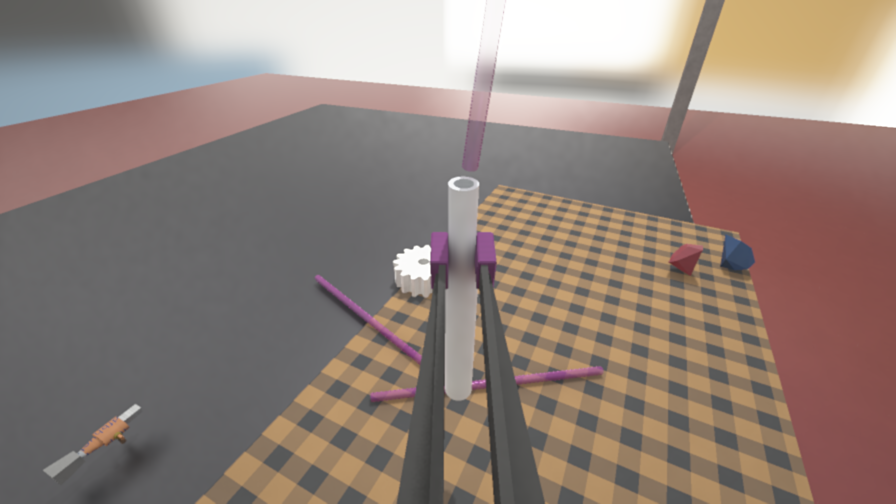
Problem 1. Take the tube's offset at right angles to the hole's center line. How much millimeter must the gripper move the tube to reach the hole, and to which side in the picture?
1.9 mm to the left
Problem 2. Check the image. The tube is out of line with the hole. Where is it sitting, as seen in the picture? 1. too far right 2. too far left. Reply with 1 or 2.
1
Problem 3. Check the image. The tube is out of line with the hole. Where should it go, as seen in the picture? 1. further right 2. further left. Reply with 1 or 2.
2
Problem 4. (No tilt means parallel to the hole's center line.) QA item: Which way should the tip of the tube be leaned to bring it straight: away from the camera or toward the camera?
The tip should be leaned 2° toward the camera.
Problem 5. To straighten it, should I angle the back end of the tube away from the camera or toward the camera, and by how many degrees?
Away from the camera, 2 degrees
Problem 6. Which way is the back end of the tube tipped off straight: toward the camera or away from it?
The back end is tipped toward the camera.
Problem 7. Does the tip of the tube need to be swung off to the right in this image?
Yes.
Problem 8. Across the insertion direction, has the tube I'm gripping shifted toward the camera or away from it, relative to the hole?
It has shifted away from the camera.
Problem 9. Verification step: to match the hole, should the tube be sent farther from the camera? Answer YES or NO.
NO
